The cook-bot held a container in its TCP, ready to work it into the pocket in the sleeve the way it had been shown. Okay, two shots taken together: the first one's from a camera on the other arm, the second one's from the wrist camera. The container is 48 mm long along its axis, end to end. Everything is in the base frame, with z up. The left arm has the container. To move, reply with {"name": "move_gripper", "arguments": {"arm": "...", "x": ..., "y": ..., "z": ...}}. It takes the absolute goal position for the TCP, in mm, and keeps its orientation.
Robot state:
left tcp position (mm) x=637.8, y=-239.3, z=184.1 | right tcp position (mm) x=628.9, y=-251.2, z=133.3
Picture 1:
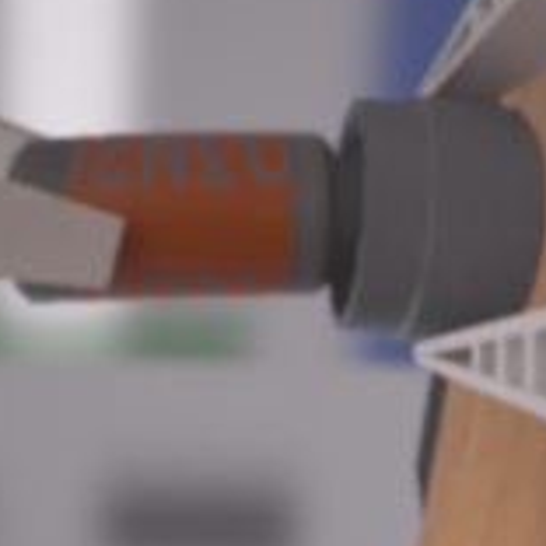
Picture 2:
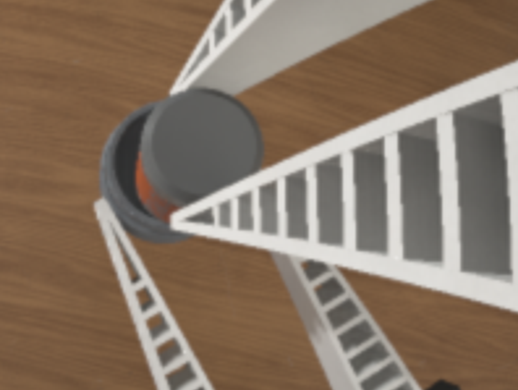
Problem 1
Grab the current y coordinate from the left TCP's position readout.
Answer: -239.3 mm
